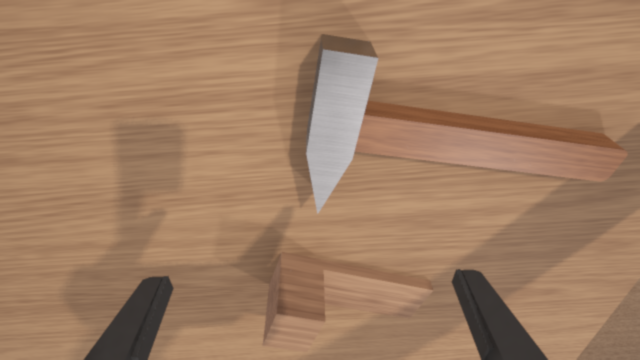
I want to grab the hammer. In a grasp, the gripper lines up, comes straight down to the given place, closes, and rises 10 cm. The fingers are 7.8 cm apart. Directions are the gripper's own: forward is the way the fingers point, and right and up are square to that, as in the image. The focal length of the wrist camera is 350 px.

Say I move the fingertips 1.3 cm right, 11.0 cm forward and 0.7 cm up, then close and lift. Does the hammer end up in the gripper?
Yes.

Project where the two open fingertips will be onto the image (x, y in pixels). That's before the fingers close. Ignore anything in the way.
(261, 92) and (413, 90)

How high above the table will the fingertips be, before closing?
1.6 cm

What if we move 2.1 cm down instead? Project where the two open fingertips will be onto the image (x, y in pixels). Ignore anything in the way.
(189, 322) and (438, 316)

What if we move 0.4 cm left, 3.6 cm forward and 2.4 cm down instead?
(206, 243) and (401, 239)
